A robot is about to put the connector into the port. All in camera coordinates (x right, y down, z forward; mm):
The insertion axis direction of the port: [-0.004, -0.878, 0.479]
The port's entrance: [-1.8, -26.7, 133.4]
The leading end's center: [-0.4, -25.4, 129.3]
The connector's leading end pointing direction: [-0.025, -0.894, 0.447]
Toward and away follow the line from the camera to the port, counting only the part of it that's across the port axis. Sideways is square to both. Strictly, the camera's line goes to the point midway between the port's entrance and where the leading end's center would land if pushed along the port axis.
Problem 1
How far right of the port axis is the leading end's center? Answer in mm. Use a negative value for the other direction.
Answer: 1.4
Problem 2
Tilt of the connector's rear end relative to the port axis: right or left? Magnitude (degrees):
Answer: right, 1°
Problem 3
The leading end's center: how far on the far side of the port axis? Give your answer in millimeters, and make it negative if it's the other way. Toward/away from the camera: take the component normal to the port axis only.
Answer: -3.0
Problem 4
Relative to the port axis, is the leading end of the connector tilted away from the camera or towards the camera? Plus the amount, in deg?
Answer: towards, 2°
